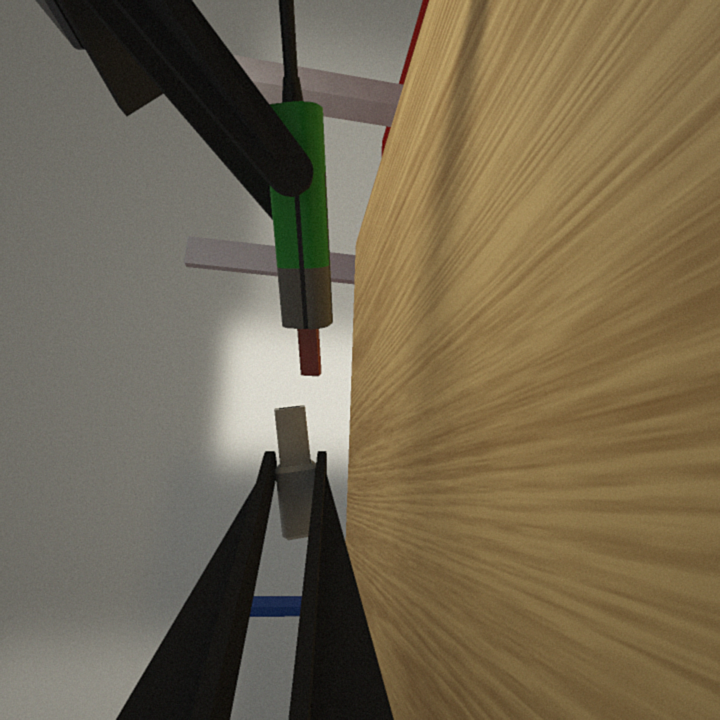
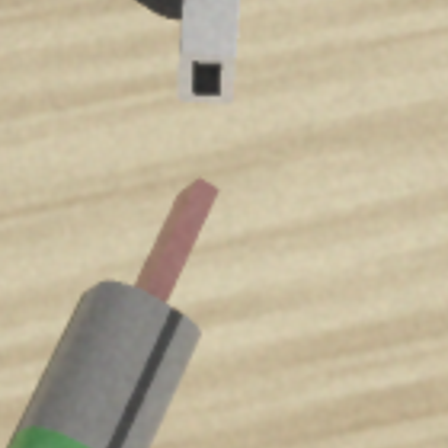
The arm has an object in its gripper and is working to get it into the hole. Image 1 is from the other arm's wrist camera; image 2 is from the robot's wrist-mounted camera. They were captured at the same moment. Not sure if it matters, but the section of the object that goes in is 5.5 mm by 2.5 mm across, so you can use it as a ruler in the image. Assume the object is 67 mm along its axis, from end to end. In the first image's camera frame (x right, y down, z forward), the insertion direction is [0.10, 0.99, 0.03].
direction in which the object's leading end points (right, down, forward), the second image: [0.40, -0.85, 0.33]
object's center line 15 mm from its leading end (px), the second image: (139, 317)
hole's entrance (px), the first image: (289, 407)
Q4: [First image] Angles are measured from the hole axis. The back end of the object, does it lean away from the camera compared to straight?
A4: No
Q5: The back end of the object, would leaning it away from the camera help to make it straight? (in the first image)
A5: Yes
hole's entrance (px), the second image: (206, 79)
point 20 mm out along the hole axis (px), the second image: (190, 262)
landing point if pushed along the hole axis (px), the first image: (314, 404)
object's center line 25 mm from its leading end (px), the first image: (305, 286)
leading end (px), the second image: (198, 190)
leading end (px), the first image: (311, 374)
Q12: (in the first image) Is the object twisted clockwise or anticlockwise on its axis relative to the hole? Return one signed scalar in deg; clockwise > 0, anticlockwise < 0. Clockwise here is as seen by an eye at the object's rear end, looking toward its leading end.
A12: +24.2
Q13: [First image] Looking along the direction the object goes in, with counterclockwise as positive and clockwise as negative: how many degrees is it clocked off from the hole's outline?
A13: -24.2°
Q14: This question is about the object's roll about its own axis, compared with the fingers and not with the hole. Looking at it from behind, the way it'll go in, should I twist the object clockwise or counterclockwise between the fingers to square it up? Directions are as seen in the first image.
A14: counterclockwise
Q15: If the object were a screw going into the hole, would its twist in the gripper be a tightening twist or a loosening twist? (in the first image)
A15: It would be a tightening twist of 24.0 degrees.
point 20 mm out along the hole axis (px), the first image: (282, 337)
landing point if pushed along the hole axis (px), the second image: (205, 117)
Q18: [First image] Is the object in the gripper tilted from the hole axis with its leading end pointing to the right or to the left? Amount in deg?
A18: 1.5° left
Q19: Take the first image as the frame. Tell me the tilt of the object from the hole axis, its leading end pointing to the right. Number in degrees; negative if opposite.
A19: -1.5
